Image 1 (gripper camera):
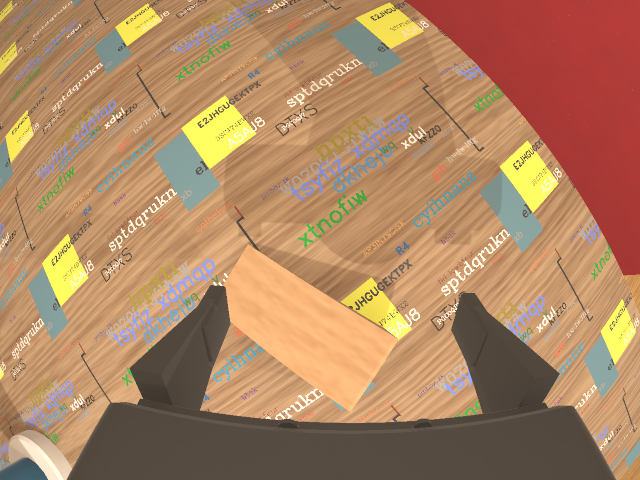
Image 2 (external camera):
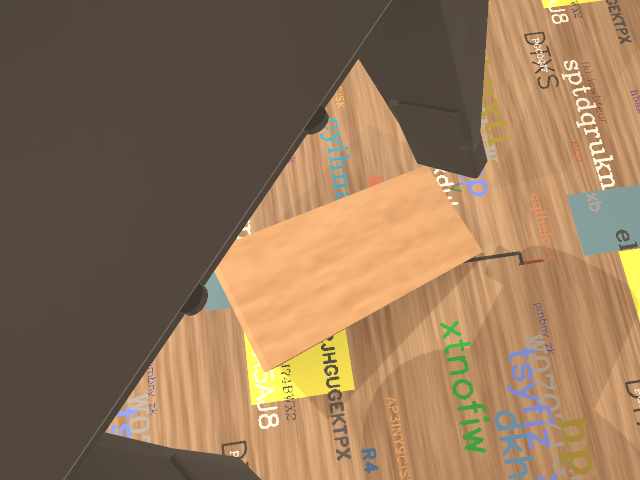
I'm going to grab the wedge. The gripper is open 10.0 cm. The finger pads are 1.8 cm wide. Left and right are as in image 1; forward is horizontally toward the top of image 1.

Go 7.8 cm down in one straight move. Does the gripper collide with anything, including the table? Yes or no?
Yes
